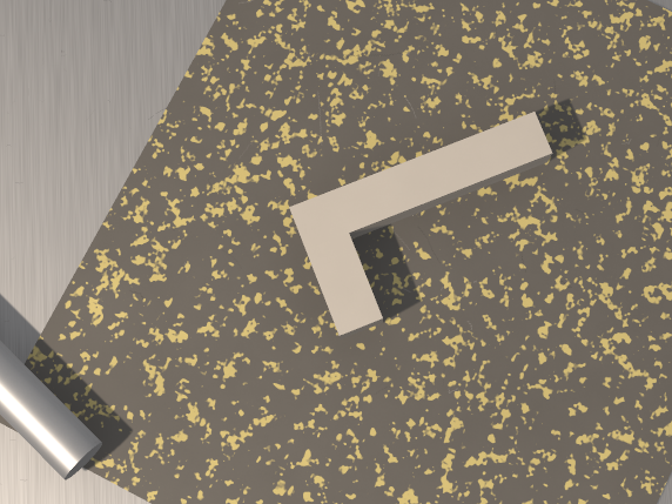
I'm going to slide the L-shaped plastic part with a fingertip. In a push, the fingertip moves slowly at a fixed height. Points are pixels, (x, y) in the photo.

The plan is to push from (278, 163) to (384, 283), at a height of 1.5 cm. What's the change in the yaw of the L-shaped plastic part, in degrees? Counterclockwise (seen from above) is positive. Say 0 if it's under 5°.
39
